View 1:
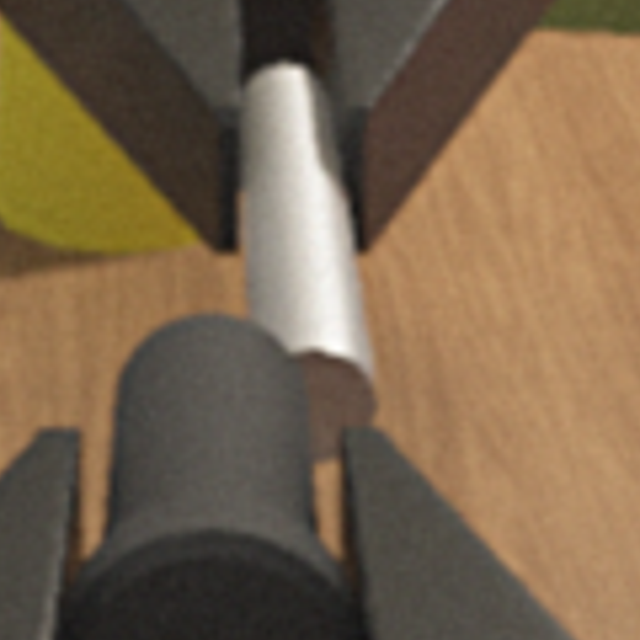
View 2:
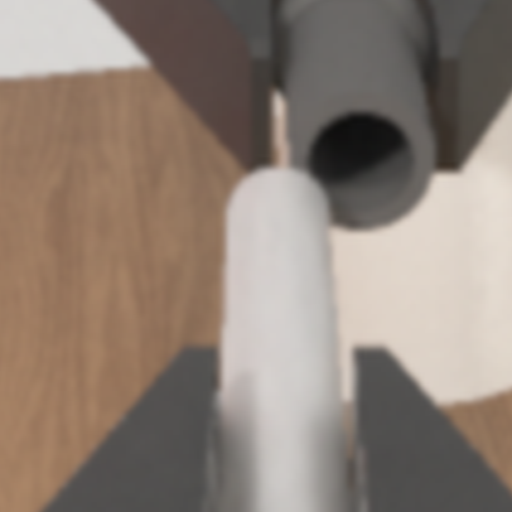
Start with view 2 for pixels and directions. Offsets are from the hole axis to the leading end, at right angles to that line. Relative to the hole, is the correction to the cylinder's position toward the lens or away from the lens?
Toward the lens

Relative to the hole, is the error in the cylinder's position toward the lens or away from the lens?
Away from the lens

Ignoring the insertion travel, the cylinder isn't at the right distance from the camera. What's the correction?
Bring it closer to the camera.

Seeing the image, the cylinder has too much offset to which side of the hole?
The left

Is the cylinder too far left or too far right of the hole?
left
